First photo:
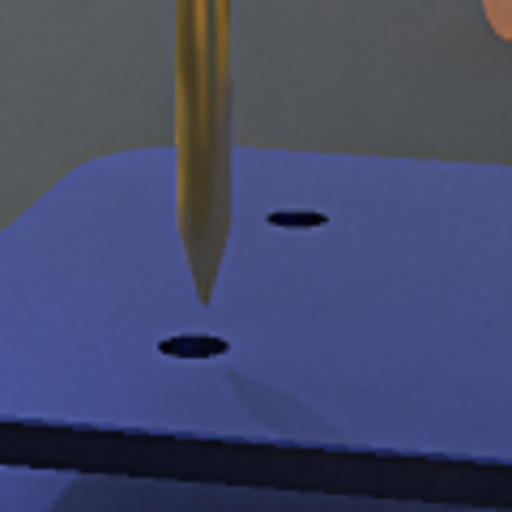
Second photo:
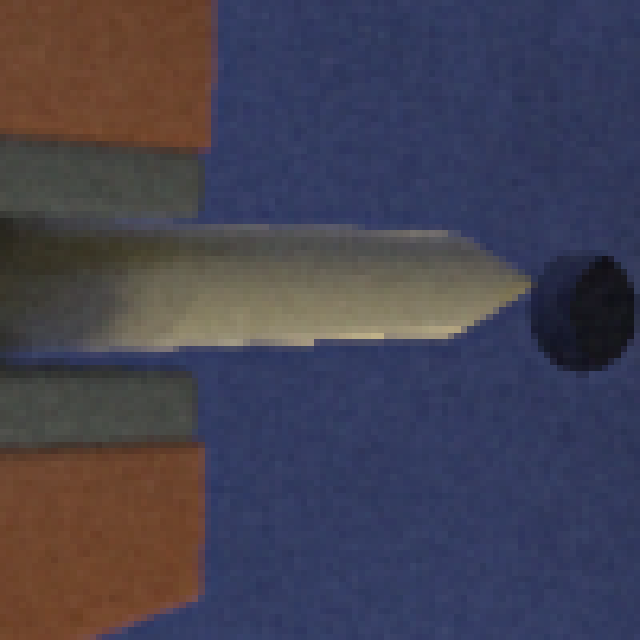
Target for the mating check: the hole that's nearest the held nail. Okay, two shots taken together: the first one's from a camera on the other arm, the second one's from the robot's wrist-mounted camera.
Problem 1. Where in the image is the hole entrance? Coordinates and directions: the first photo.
(193, 346)
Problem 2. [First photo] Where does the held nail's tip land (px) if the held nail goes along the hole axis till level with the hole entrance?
(204, 351)
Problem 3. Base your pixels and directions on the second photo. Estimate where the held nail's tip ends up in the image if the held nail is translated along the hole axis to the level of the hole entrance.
(570, 284)
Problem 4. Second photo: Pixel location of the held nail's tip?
(526, 282)
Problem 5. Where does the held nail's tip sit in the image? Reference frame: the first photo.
(204, 304)
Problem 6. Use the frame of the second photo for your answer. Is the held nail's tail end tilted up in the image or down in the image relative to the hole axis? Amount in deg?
Down, 1°
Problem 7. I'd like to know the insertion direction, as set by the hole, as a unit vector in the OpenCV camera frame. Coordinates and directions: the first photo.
[-0.02, 0.97, 0.24]
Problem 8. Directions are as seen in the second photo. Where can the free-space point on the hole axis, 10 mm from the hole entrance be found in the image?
(485, 309)
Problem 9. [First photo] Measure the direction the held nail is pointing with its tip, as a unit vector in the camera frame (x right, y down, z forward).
[-0.02, 0.98, 0.22]
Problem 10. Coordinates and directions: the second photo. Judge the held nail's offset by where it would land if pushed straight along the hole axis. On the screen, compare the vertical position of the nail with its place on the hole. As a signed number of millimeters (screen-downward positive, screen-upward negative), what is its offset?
-1 mm
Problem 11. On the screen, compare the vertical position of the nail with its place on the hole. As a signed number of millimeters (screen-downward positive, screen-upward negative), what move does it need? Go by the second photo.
+1 mm
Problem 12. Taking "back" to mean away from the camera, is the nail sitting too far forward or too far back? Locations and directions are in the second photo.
too far back
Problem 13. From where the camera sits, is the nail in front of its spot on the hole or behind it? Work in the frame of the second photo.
behind
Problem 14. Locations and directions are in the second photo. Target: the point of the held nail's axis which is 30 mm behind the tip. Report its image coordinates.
(145, 285)
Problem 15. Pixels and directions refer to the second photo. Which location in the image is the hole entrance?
(582, 311)
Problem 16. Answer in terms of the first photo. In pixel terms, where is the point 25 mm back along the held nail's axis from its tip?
(203, 50)
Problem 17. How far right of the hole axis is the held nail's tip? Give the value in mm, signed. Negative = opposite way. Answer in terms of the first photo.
1
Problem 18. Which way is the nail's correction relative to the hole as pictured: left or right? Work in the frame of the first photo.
Left
